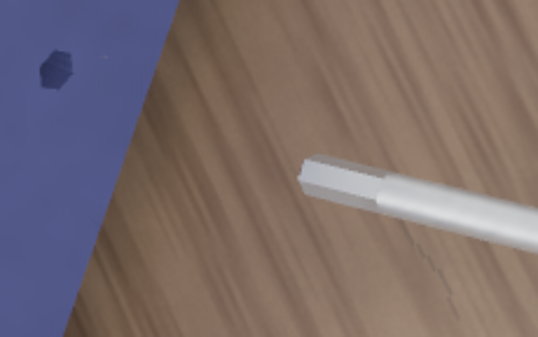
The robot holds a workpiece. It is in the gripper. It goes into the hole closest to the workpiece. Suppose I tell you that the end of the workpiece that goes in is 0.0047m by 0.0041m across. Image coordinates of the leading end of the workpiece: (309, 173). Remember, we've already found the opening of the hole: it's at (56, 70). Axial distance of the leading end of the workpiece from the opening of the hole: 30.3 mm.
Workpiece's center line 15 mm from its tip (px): (430, 203)
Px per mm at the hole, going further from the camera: 6.7
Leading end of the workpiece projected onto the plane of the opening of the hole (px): (93, 82)
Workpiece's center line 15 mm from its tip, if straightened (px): (424, 221)

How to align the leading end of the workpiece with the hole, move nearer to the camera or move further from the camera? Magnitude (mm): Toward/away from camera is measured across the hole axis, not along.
6 mm nearer

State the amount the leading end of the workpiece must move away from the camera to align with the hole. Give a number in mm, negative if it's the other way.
-6

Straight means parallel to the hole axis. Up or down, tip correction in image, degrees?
Up 8°

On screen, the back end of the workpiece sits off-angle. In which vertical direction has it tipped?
Up

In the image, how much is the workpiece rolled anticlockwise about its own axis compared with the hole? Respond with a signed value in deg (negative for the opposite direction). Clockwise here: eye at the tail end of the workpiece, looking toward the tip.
+21

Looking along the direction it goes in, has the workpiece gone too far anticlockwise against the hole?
Yes
